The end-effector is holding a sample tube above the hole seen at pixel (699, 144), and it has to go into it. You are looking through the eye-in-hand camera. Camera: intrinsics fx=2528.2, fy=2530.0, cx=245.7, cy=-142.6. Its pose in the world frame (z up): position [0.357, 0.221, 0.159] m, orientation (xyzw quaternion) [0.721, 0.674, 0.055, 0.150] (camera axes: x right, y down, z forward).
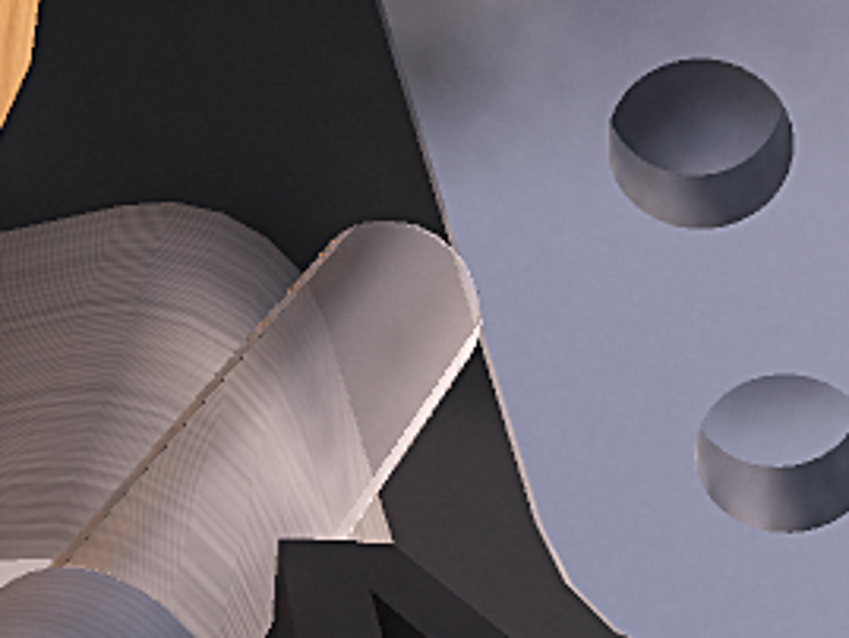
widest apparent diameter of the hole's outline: 187 px
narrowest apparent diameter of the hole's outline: 169 px
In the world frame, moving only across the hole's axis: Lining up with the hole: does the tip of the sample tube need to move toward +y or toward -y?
+y
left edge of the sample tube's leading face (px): x=326, y=284
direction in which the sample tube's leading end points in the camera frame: [0.37, -0.26, 0.89]
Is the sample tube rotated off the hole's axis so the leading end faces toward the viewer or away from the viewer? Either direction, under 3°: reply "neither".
neither
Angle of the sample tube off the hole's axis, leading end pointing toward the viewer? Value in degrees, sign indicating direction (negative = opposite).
-1.3
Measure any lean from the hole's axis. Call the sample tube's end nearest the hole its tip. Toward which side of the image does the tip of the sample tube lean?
Right
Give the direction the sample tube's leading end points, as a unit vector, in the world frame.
[0.04, 0.25, -0.97]
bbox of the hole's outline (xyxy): [607, 59, 793, 228]
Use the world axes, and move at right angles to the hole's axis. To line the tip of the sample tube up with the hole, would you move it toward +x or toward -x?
-x
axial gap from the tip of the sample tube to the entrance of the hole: 14.2 mm
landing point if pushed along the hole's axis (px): x=417, y=181
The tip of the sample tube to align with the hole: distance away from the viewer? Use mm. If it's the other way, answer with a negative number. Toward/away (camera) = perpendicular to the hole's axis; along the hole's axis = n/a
-2.7
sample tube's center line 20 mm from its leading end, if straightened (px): x=371, y=505
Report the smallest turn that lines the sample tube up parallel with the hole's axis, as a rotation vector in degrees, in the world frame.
[-15, 2, 0]
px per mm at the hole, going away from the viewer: 16.7
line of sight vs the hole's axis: 23.4°
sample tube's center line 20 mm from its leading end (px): x=257, y=483
